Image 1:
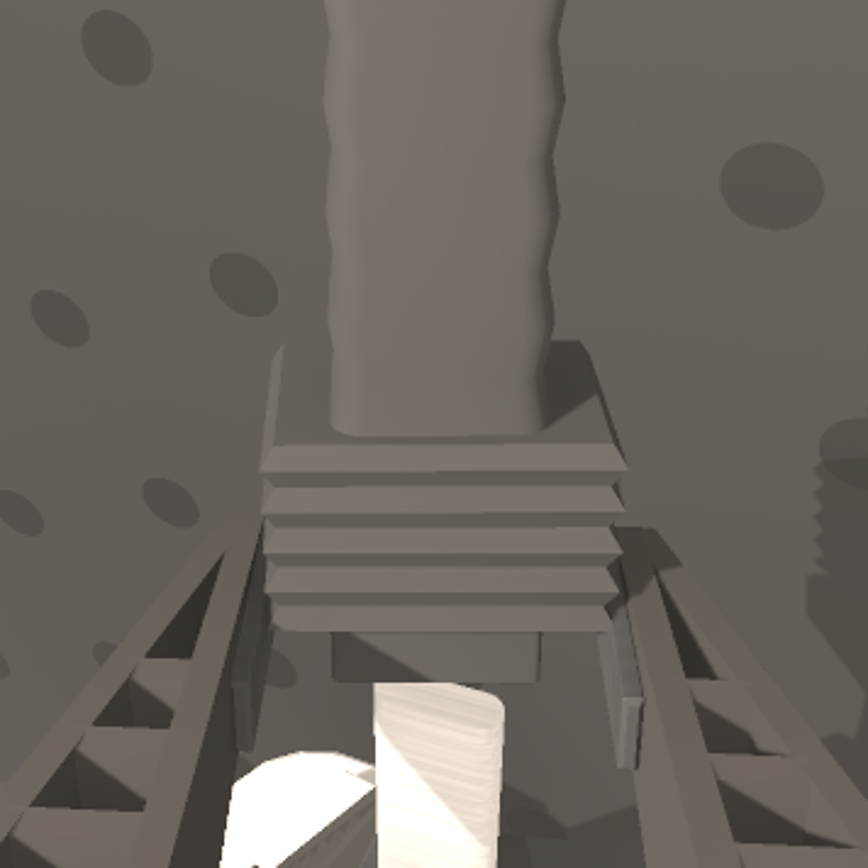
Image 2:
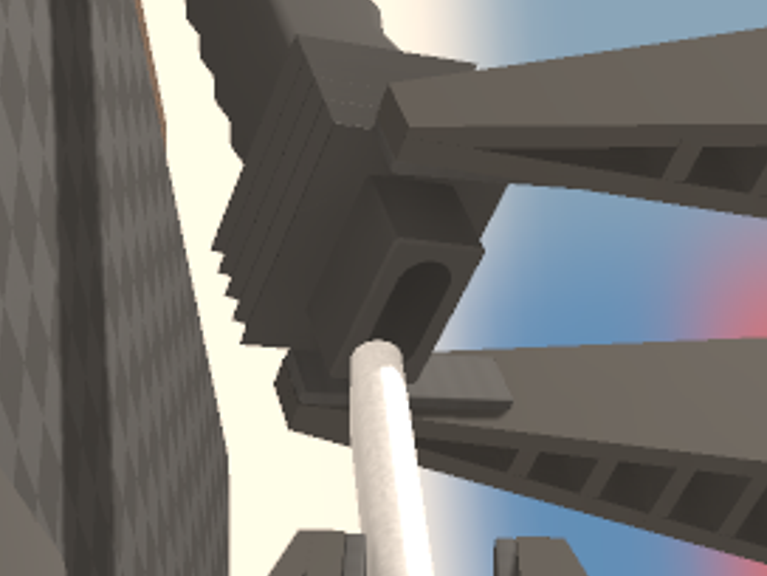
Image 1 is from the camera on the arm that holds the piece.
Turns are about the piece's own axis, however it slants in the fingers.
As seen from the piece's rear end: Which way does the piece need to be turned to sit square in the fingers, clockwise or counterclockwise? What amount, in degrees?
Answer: 3° clockwise
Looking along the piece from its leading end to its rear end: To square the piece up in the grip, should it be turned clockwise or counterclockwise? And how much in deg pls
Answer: 3° counterclockwise
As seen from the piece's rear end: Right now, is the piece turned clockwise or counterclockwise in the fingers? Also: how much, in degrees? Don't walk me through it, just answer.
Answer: 3° counterclockwise
